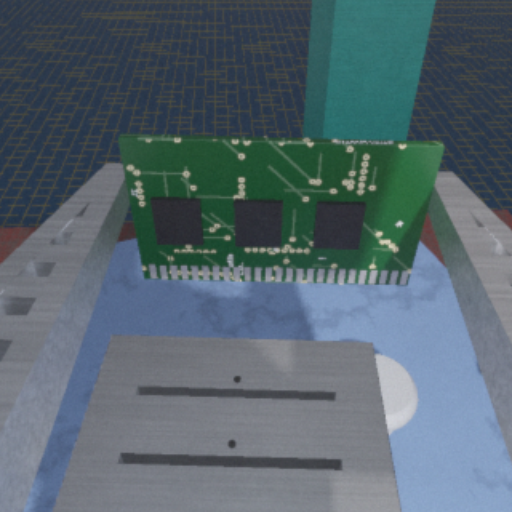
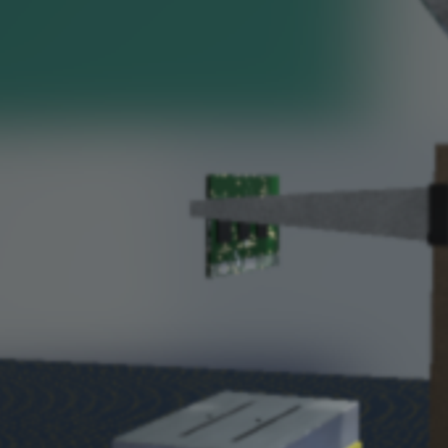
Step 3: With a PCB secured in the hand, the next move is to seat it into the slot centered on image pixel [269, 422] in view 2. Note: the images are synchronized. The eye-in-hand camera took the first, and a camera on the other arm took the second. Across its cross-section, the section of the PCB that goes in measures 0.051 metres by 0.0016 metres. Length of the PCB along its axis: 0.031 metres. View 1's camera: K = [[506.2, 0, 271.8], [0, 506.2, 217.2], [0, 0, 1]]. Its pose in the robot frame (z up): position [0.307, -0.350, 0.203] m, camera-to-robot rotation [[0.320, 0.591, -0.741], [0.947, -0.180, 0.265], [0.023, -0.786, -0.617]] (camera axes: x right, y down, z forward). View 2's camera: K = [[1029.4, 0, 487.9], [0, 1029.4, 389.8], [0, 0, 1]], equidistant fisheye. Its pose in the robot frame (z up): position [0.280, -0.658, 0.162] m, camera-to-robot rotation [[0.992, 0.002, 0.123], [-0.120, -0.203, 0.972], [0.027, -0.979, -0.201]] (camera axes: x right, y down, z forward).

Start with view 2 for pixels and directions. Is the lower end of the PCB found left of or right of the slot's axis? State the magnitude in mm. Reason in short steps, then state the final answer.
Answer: Bottom at (244, 270), slot at (269, 422)
Gap along the axis ≈ 47.1 mm
Pushed straight in, it lands at (246, 412)
Its miss has a component of 23.0 px left
Scale that way ≈ 3.05 px/mm
Offset = 23.0 / 3.05 = 7.5 mm
=> left, 7.5 mm
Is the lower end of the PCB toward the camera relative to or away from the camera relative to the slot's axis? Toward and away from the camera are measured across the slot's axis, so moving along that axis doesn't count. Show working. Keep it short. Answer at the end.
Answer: View 2: bottom at (244, 270), slot at (269, 422)
View 1: bottom at (276, 280), slot at (230, 461)
Let g be the gap along the axis, d the offset away from view 2's camera, and s the offset to the right in view 2
s ≈ -7.5 mm
In view 2 it looks 48.9 mm out along the axis: 0.97 g + 0.23 d = 48.9
In view 1 it looks 10.7 mm across the axis (right is positive): 0.95 d + 0.3 s = 10.7
Solving: g = 47.2 mm, d = 13.6 mm
=> away
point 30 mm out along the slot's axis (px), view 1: (226, 386)
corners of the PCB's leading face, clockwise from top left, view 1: (149, 274), (402, 280), (404, 286), (147, 279)
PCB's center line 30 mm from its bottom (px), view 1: (281, 145)
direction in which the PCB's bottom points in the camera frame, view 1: [-0.02, 0.79, 0.62]
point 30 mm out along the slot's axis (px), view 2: (268, 328)
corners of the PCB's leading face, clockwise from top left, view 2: (206, 277), (273, 264), (278, 264), (211, 277)
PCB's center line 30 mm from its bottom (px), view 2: (245, 178)
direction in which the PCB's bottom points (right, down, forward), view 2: [-0.03, 0.98, 0.20]
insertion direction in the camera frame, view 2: [-0.03, 0.98, 0.20]
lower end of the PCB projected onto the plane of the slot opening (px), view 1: (270, 412)
